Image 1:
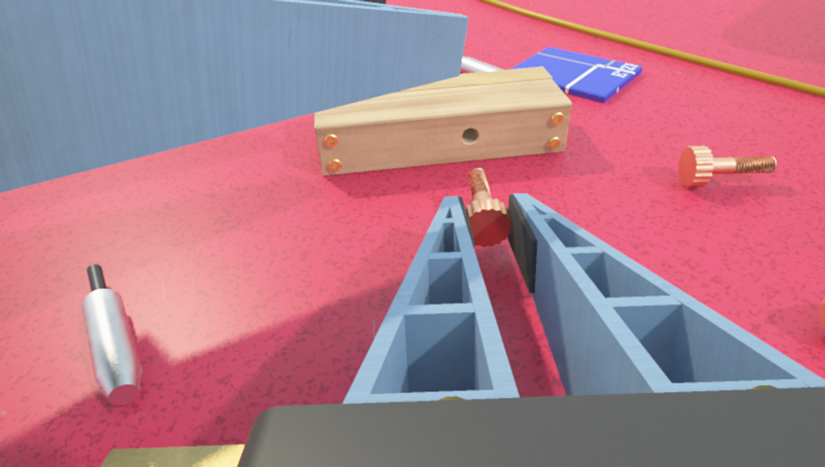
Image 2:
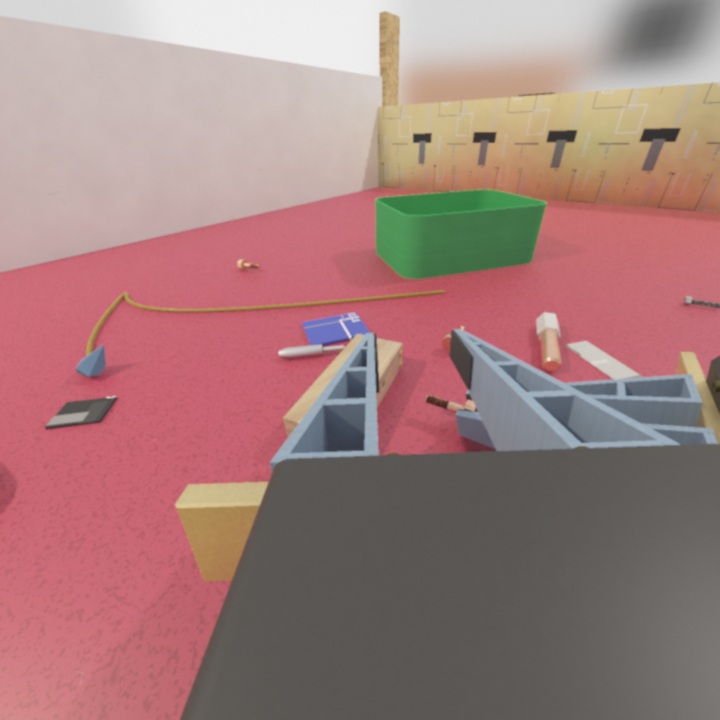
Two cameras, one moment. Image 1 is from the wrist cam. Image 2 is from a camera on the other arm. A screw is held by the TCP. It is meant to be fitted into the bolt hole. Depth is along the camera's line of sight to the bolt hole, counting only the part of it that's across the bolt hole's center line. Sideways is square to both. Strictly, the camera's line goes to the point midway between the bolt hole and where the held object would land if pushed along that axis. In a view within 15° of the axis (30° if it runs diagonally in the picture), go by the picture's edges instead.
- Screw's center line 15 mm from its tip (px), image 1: x=482, y=200
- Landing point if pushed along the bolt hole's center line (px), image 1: x=459, y=133

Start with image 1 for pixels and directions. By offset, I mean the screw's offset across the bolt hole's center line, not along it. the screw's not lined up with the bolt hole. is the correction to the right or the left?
to the right

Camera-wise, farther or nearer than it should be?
Nearer

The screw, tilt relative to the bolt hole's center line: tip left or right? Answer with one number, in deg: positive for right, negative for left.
+6

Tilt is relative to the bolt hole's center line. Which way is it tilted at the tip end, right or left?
right
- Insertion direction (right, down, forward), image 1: [-0.13, -0.61, 0.79]
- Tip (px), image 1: x=477, y=175
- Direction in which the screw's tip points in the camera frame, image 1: [-0.01, -0.62, 0.79]
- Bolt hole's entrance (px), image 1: x=470, y=136
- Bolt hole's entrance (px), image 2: x=383, y=384
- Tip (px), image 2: x=426, y=398
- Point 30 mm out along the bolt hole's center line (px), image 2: x=428, y=396
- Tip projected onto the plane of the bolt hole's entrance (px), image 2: x=381, y=386
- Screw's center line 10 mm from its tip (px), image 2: x=442, y=403

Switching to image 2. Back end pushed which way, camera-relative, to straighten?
Away from the camera.

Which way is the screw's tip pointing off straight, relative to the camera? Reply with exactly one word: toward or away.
away

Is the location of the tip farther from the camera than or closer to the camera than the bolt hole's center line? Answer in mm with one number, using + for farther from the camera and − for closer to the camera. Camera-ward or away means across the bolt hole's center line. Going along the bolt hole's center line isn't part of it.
-4.2

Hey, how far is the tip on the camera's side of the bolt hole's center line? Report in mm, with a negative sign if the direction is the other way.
+4.2
